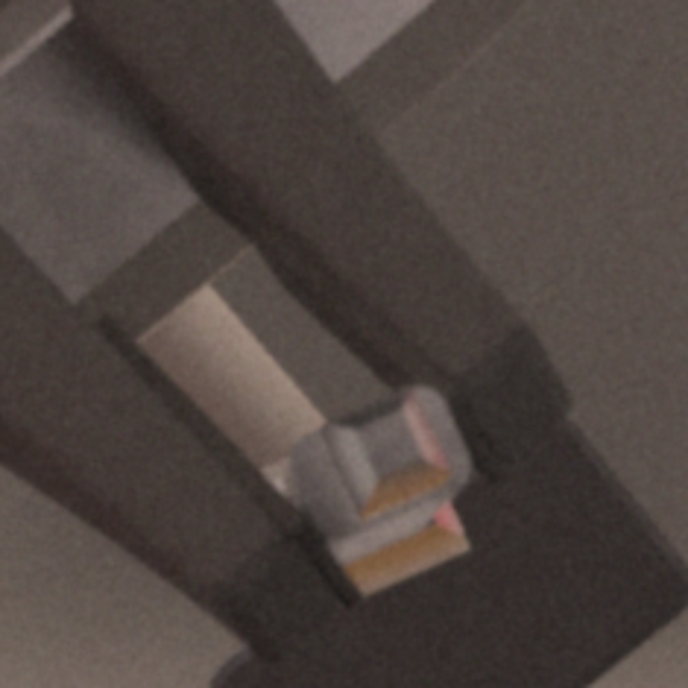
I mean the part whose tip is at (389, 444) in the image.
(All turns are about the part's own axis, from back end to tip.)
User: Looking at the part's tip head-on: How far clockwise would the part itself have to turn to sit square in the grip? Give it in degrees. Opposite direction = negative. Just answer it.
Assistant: -17

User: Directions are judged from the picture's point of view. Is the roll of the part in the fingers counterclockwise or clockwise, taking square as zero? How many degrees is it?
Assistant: 17° clockwise
